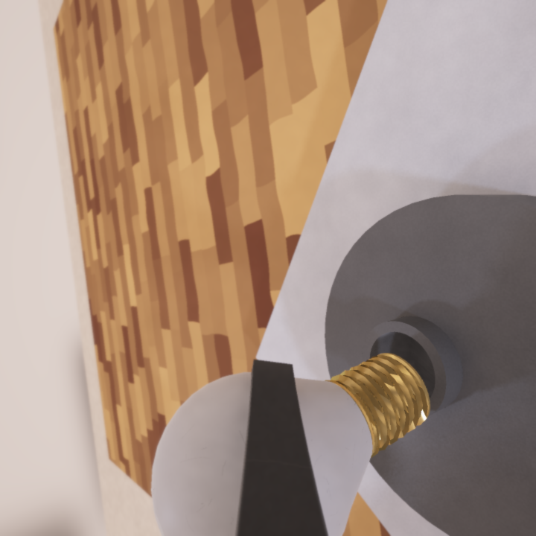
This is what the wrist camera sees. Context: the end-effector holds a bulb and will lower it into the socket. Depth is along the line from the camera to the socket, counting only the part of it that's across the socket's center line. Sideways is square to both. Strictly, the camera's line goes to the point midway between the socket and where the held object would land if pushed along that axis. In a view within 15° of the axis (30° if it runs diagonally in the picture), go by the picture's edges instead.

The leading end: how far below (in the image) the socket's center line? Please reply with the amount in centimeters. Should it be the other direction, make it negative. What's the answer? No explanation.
0.53
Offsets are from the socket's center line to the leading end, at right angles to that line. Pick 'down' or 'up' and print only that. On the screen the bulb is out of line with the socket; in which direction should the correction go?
up
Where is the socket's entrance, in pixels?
(400, 369)
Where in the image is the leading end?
(400, 387)
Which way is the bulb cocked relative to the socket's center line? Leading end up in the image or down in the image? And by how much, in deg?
5° up
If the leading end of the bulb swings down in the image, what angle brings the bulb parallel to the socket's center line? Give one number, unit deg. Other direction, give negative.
5
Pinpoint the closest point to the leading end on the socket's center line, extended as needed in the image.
(385, 375)
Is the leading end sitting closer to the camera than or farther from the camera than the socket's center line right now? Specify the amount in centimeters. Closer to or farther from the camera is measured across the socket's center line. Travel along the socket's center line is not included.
0.33 cm closer
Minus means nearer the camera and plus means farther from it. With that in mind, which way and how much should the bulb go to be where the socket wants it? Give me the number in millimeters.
+3.3 mm
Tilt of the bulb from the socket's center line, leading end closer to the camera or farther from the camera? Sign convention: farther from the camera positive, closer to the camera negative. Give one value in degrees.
-12
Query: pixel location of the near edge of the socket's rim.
(429, 356)
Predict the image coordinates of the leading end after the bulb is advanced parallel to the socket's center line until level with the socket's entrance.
(414, 381)
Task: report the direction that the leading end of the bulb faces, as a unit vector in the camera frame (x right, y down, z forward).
[0.84, -0.27, 0.46]
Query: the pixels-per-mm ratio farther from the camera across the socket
2.2
